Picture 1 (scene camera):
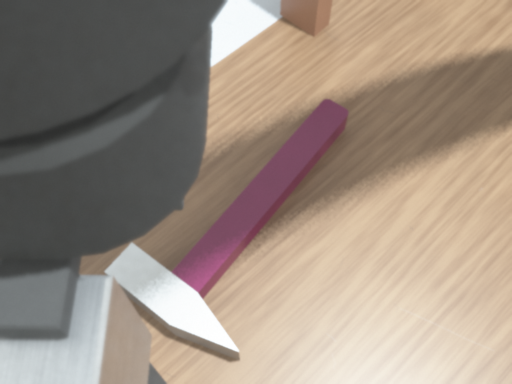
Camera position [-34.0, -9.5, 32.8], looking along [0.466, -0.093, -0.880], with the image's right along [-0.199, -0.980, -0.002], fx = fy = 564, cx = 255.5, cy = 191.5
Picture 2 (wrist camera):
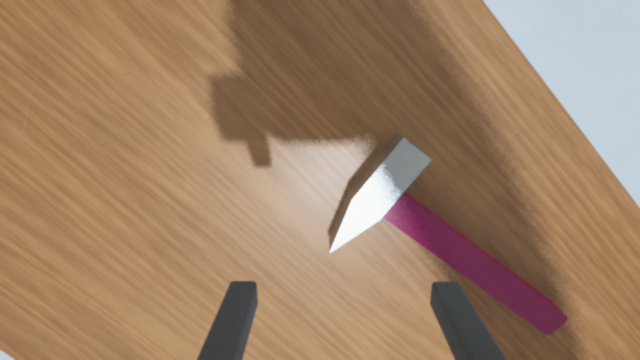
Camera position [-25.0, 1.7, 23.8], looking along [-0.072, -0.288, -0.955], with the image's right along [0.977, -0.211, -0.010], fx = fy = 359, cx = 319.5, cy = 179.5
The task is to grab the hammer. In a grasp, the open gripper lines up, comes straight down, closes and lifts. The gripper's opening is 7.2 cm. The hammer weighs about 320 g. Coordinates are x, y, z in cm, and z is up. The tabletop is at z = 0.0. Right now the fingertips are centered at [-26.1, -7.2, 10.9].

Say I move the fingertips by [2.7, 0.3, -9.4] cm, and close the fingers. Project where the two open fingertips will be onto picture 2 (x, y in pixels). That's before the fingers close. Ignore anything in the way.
[320, 197] and [430, 197]

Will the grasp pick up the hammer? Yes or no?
Yes

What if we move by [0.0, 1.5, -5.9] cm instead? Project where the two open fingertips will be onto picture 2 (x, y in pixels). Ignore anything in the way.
[269, 207] and [397, 207]

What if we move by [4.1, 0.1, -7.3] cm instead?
[344, 207] and [464, 207]

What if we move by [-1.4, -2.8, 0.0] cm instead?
[243, 351] and [406, 352]

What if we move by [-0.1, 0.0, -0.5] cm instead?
[258, 287] and [426, 287]
